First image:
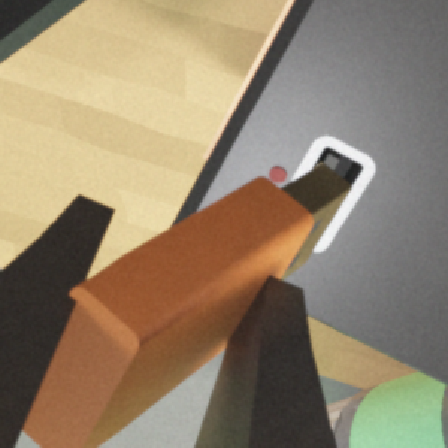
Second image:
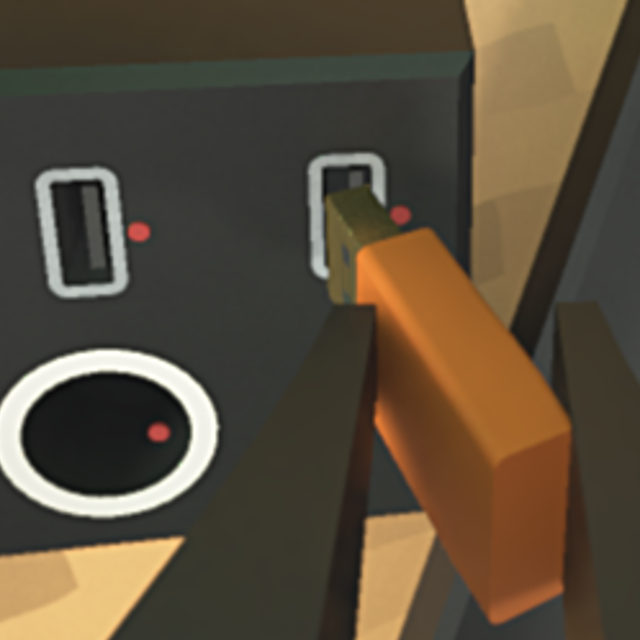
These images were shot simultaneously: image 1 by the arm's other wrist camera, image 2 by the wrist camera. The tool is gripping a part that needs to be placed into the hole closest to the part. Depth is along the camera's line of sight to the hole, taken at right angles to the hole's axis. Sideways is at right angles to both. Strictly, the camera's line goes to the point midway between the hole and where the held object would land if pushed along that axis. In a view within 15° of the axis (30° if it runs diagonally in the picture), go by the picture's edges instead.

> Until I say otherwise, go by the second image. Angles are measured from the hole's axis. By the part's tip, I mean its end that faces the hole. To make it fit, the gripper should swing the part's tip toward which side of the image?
Right
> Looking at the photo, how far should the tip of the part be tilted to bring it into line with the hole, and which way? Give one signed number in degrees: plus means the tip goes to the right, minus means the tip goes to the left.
21°
